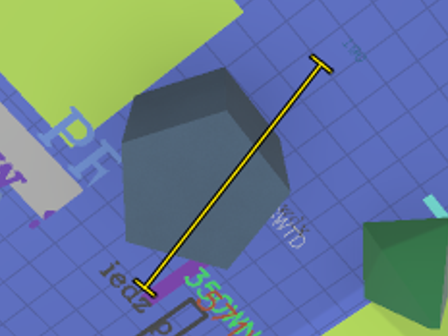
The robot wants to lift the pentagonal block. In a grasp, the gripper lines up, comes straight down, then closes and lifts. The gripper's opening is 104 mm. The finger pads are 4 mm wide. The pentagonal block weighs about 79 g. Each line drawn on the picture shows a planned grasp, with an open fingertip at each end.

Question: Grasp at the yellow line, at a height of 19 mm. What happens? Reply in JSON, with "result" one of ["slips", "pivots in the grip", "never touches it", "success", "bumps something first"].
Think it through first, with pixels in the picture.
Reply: Open fingertips: (144, 287) and (321, 63)
Way in: clear.
The fingers overlap it by 25 mm from their tips.
Width at the pads: 42 mm
Once gripped, the pads press on it about 20° from head-on.
Weight: about 79 g
Center of mass: (199, 164), 13 mm horizontally from the middle of where it's gripped
The pads can hold that.
Answer: {"result": "success"}
